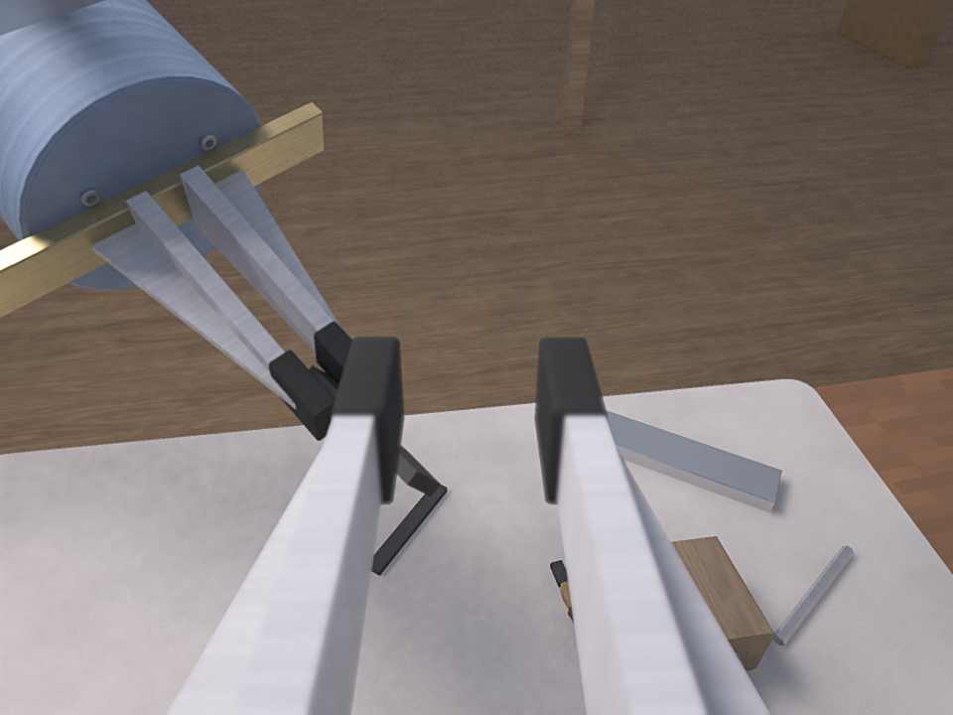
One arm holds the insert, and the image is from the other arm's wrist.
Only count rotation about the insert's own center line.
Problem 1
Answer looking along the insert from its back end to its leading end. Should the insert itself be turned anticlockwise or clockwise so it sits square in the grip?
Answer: anticlockwise
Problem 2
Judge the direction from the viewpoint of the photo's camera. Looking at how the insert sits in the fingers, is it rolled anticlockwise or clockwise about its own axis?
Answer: anticlockwise
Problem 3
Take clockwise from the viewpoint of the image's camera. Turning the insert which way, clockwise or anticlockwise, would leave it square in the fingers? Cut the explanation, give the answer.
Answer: clockwise
